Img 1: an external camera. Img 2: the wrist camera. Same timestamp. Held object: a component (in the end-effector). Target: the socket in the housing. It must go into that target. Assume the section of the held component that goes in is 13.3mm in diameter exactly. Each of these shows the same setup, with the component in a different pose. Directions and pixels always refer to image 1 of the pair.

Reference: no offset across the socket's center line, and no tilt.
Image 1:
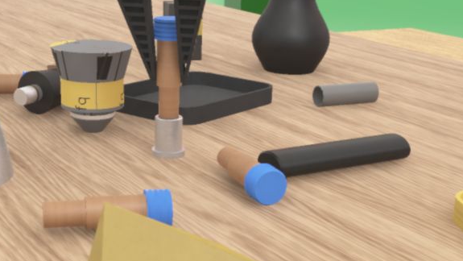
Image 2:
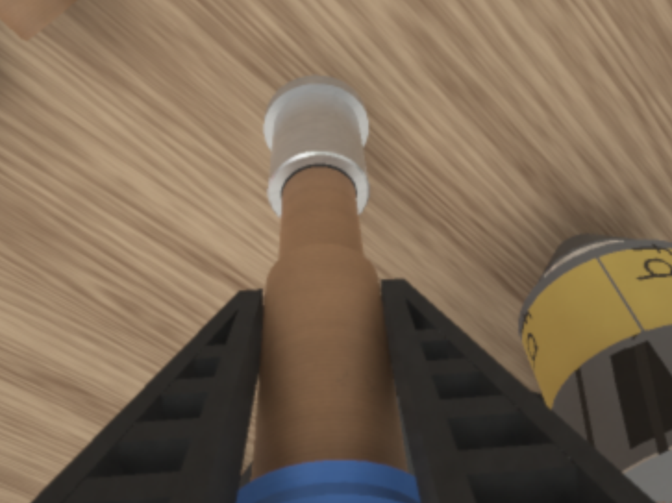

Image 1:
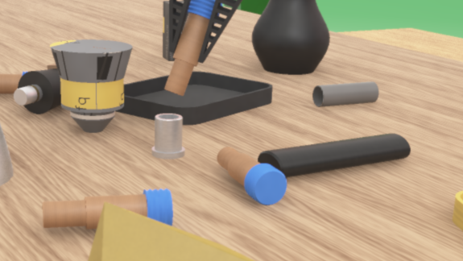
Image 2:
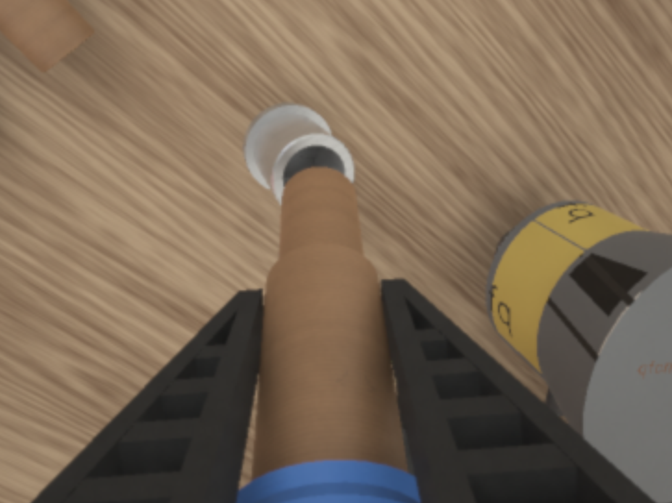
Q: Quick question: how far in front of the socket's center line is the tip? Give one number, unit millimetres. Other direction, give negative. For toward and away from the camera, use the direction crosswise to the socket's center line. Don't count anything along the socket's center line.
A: 3
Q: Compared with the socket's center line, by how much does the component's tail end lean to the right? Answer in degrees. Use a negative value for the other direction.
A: 19
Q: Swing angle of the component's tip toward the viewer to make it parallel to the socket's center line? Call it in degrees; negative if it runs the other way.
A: -14
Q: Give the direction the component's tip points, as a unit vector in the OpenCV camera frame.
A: [-0.35, 0.93, 0.07]

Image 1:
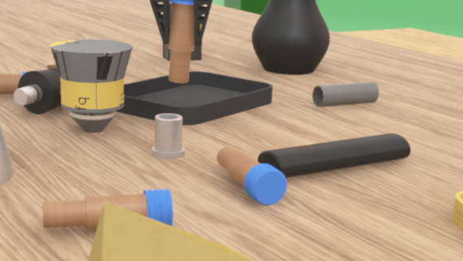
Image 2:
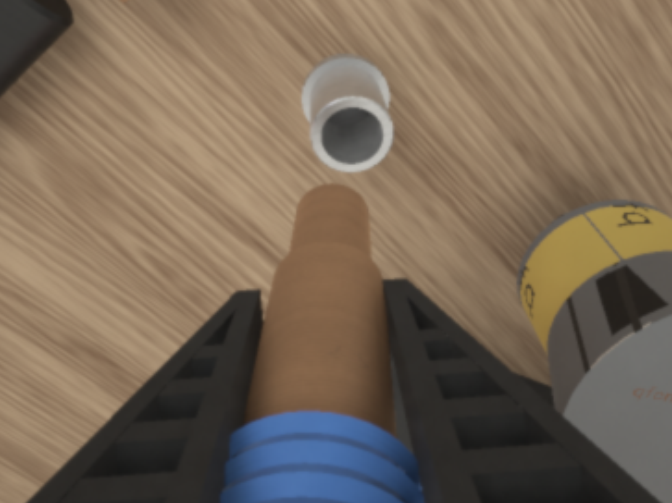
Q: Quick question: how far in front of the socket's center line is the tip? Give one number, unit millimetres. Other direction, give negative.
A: -3
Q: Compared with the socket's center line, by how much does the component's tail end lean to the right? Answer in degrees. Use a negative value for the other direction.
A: 4
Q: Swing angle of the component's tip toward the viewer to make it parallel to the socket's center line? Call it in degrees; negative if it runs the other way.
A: 3
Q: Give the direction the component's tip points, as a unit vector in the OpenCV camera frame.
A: [-0.10, 0.92, 0.37]

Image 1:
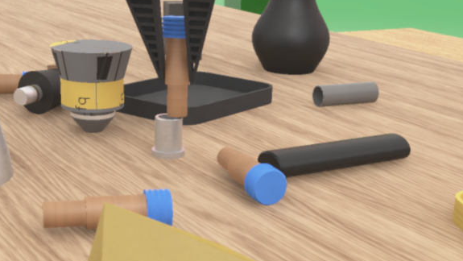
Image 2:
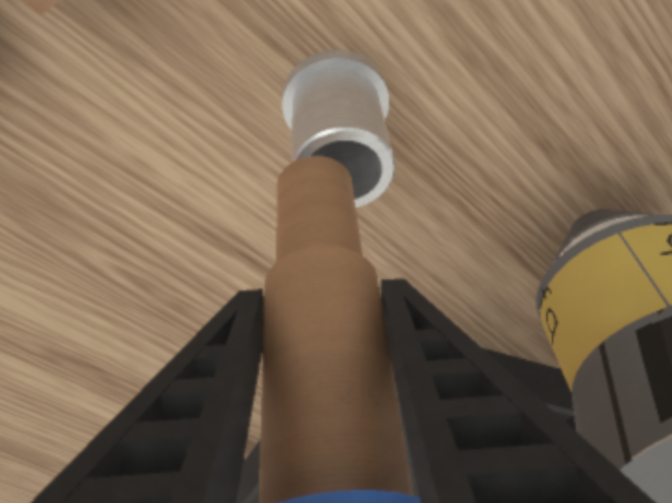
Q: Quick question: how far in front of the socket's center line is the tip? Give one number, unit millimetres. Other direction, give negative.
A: 0
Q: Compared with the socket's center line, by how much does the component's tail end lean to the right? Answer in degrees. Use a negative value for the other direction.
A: 0
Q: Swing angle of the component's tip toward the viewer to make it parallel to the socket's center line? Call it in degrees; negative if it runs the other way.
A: -5
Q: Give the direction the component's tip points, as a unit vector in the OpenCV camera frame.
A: [-0.03, 0.97, 0.25]
